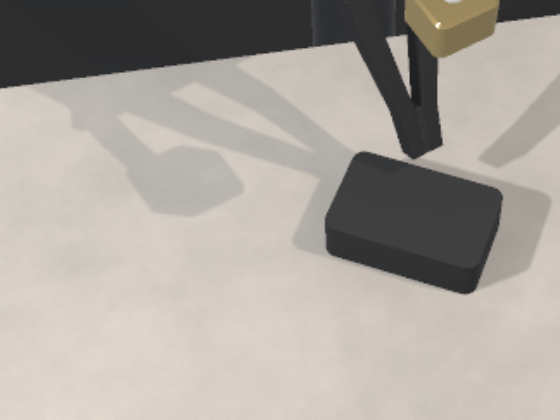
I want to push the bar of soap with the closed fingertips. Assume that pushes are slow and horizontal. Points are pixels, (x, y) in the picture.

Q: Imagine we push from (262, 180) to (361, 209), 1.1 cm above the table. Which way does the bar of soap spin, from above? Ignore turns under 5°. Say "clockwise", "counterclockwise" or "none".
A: none
